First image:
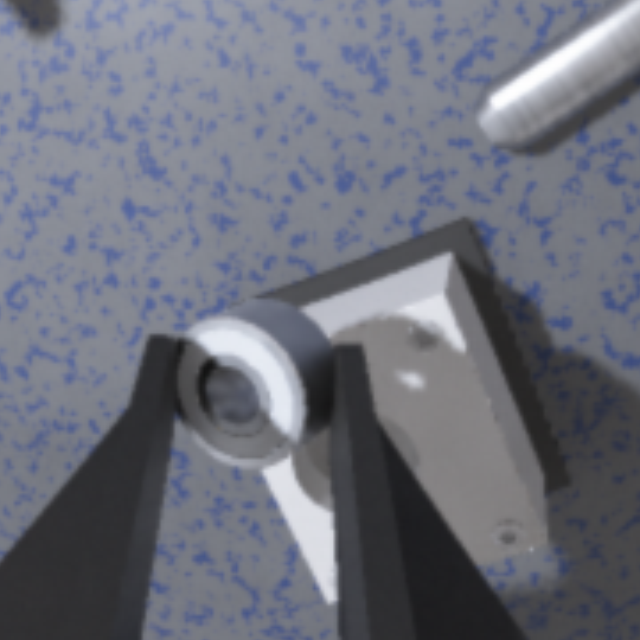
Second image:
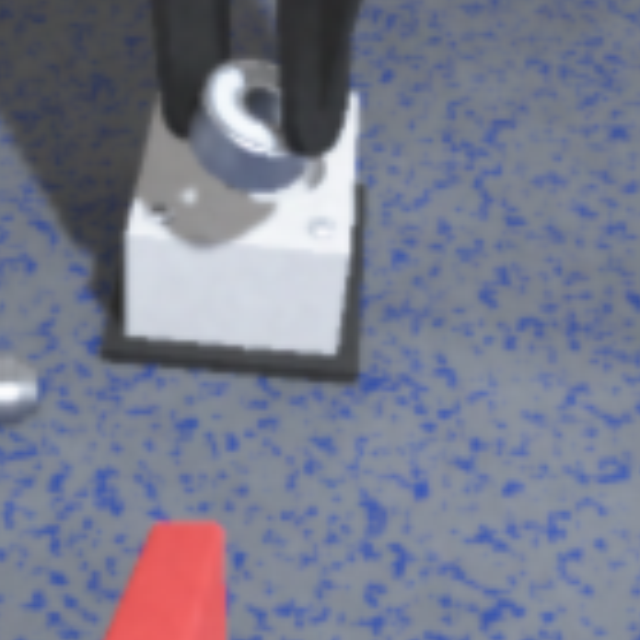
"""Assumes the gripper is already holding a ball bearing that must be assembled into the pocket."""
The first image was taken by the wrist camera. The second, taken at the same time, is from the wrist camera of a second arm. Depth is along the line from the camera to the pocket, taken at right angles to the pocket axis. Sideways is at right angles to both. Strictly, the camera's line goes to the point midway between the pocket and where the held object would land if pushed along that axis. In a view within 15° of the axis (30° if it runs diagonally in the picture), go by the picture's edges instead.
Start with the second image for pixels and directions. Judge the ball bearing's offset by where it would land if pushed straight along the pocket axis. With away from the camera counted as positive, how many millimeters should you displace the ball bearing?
28.2 mm
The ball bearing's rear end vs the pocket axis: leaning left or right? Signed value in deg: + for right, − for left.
15
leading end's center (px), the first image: (273, 372)
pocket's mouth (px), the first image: (355, 465)
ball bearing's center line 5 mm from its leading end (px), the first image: (253, 383)
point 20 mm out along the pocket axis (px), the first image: (333, 526)
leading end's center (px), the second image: (247, 145)
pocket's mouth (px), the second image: (271, 166)
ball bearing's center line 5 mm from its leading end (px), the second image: (256, 125)
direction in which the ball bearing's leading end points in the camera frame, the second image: [-0.26, 0.53, 0.80]
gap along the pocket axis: 24.4 mm
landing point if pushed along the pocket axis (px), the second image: (240, 256)
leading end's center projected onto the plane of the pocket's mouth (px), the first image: (310, 316)
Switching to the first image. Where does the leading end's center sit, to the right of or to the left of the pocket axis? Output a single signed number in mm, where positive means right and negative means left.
-17.4
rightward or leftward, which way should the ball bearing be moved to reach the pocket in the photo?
rightward
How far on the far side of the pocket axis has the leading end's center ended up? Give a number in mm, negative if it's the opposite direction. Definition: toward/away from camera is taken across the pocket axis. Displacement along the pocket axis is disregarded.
-22.7
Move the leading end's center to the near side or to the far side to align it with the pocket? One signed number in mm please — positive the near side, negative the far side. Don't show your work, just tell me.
-22.7
